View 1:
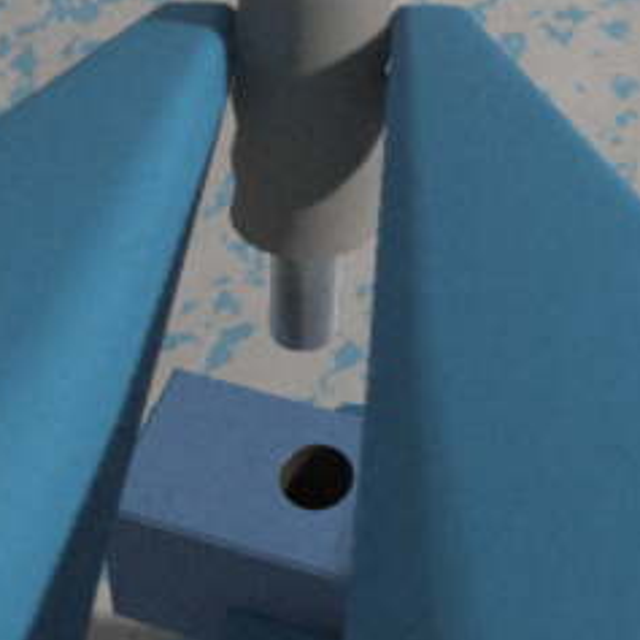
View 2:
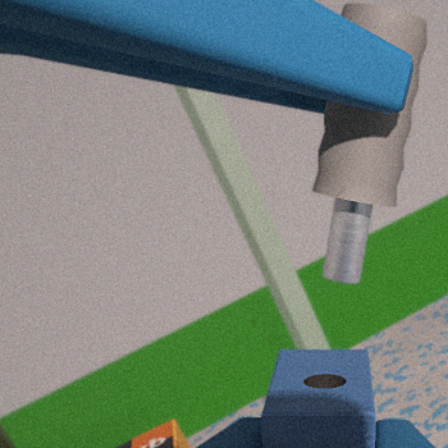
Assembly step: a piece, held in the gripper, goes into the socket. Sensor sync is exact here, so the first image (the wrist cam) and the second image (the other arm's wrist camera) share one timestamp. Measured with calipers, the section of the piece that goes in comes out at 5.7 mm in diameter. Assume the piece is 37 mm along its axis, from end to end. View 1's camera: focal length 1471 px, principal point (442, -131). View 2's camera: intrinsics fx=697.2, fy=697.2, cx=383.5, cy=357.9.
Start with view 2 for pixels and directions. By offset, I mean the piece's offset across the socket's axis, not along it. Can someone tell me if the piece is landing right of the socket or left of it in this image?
It's landing right of it.
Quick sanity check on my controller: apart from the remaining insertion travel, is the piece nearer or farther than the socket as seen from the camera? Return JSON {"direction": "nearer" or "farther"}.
{"direction": "farther"}
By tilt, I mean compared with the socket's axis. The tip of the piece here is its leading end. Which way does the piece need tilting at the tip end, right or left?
Right
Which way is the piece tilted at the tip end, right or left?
Left
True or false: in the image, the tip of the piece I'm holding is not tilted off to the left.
False
